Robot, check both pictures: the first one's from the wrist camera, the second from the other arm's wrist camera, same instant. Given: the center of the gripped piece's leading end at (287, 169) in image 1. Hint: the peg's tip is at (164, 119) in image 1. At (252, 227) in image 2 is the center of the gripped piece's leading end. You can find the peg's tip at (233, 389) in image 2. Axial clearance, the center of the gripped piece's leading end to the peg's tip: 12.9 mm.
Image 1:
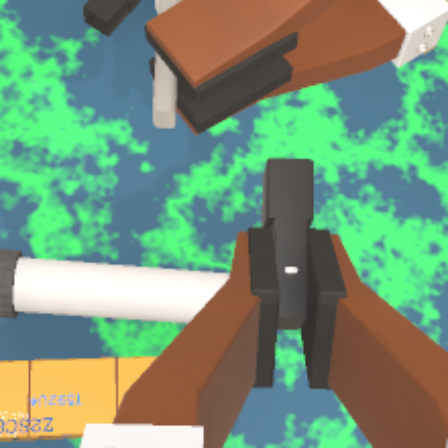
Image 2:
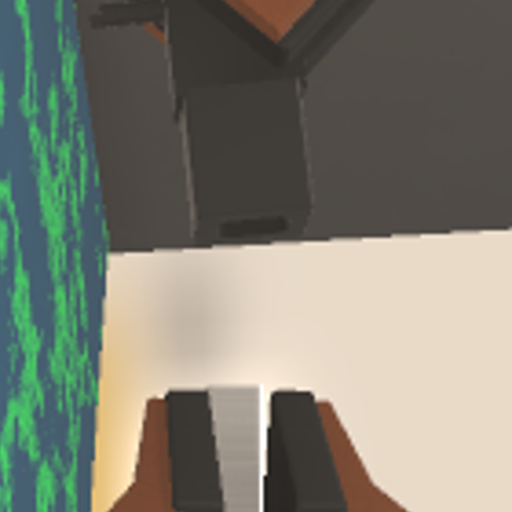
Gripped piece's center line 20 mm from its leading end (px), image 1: (286, 246)
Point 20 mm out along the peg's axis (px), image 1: (160, 190)
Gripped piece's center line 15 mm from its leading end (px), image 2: (239, 104)
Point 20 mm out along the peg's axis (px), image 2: (233, 248)
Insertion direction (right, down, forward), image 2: [-0.01, 0.99, -0.13]
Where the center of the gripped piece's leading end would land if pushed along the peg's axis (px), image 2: (252, 336)
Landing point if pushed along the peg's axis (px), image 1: (286, 123)
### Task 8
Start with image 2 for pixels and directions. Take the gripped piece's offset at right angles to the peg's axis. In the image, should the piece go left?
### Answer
Yes
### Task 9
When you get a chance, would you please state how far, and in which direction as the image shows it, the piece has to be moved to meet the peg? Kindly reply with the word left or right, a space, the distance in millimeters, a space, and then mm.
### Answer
left 2 mm
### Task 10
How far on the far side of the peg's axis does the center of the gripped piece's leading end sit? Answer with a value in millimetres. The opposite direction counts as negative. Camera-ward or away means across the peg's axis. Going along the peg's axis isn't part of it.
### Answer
-31
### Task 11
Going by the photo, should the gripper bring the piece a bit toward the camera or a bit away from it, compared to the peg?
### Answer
A bit away from the camera, 31 mm.
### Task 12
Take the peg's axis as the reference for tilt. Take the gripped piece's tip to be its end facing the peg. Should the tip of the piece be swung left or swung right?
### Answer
It should be swung left.
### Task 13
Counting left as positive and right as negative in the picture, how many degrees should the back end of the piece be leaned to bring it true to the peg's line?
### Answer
-5.9°
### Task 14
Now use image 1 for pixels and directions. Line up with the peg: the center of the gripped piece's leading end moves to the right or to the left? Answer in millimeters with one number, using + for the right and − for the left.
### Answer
-31
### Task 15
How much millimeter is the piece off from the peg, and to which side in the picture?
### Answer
31 mm to the right
